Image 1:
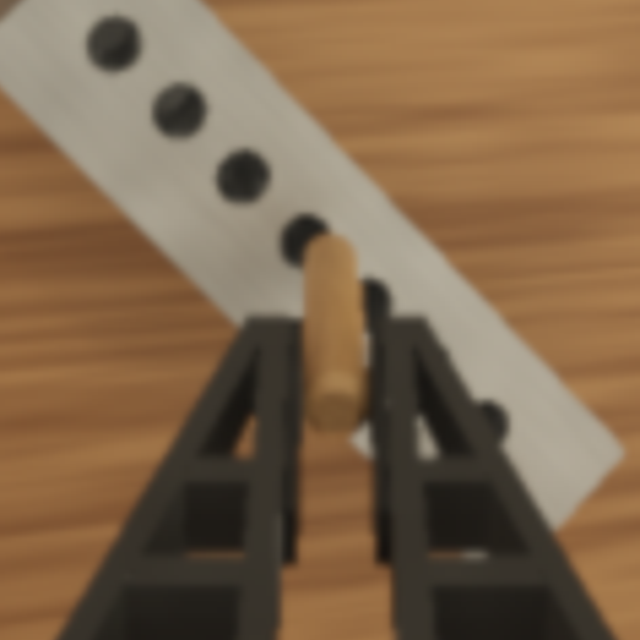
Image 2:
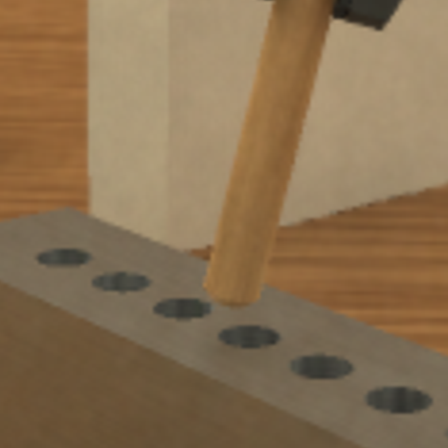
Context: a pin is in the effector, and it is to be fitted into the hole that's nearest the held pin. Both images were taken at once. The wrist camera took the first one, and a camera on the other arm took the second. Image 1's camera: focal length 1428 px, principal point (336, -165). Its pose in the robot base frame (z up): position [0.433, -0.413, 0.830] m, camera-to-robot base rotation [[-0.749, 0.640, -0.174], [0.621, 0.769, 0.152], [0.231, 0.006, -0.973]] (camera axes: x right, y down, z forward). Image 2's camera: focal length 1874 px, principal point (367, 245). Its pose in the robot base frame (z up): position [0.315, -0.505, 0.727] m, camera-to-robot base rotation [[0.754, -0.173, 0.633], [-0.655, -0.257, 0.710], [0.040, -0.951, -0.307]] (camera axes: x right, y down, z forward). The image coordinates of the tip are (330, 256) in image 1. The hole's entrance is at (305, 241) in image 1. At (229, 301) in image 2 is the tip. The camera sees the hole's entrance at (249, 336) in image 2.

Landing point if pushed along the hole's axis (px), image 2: (228, 333)

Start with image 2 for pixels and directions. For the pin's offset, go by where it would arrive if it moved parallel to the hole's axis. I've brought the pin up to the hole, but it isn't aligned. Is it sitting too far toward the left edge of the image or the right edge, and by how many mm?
The left edge, 2.4 mm

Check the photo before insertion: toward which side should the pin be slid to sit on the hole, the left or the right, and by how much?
The right, 2.4 mm
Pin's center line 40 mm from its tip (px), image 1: (336, 393)
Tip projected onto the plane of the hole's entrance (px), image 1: (324, 247)
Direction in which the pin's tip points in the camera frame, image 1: [-0.02, -0.04, 1.00]
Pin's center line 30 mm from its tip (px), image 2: (293, 45)
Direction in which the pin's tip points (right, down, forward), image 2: [-0.25, 0.93, 0.26]
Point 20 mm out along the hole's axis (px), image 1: (342, 291)
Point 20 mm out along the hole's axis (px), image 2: (253, 165)
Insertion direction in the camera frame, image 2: [-0.04, 0.95, 0.31]
